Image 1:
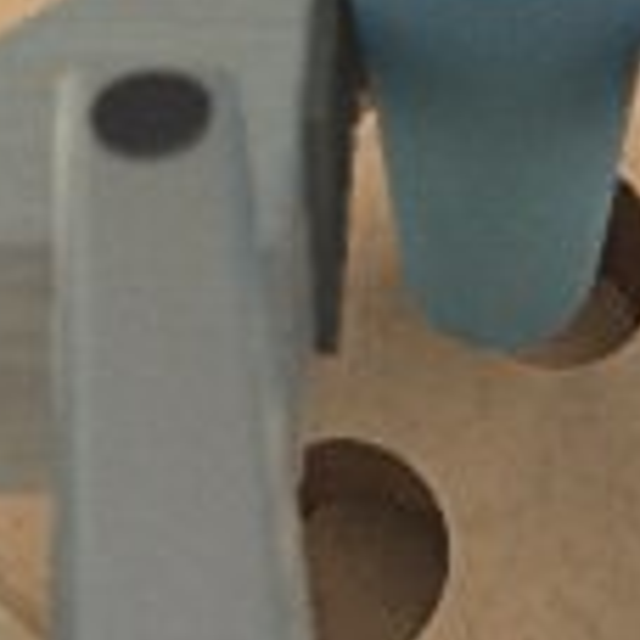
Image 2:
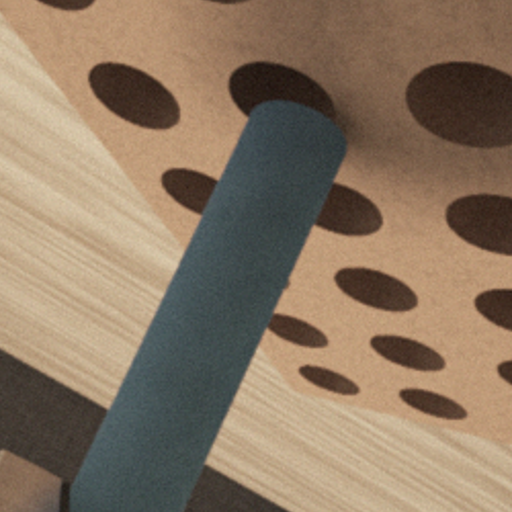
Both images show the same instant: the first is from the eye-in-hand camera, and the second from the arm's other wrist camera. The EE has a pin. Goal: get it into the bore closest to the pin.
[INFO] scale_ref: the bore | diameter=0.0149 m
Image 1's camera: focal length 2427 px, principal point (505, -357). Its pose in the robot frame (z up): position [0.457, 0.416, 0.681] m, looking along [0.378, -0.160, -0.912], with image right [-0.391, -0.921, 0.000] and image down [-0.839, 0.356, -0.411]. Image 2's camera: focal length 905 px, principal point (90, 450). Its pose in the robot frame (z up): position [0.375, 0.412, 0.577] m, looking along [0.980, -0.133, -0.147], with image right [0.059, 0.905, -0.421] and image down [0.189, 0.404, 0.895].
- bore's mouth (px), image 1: (557, 259)
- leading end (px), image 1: (499, 249)
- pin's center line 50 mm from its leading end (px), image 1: (503, 64)
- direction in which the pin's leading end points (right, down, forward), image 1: [-0.01, 0.41, 0.91]
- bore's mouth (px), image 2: (281, 101)
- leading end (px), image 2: (297, 135)
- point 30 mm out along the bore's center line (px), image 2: (188, 301)
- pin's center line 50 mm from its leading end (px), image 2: (138, 475)
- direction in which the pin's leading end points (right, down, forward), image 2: [0.43, -0.89, 0.15]
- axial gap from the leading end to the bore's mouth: 2.5 mm
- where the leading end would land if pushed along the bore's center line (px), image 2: (304, 119)
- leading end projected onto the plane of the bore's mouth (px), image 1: (499, 256)
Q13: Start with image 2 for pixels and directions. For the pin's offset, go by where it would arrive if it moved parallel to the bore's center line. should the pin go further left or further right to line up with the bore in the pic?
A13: further left
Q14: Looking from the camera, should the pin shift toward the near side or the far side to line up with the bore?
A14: Near side
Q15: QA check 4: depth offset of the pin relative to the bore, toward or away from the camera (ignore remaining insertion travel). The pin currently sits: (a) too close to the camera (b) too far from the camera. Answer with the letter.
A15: b
